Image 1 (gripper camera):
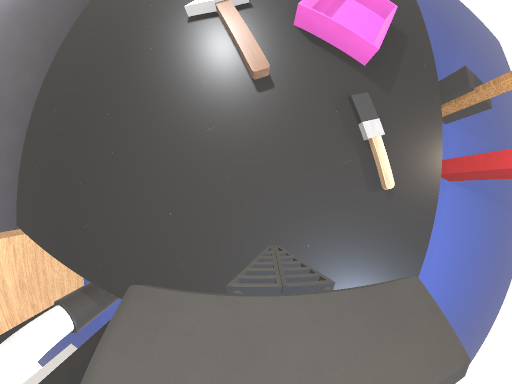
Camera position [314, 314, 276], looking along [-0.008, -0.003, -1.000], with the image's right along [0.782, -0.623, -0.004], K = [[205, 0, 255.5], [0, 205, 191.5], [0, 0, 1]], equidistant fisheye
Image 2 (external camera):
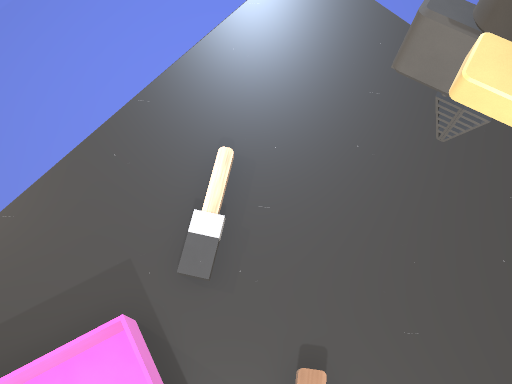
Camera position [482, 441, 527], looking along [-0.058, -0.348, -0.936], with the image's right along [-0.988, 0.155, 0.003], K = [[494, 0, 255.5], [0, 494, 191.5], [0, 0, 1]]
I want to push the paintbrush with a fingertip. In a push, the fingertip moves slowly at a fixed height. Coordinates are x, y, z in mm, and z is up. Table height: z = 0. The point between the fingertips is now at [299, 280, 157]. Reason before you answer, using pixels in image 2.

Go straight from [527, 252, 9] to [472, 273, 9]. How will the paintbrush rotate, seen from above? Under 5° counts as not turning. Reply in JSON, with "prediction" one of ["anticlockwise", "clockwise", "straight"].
Center of mass: [209, 217]
Path: [187, 204] to [239, 215]
Looking along the push, its line passes 9 mm left of the center of mass.
Pushing on the left turns it clockwise.
Answer: {"prediction": "clockwise"}
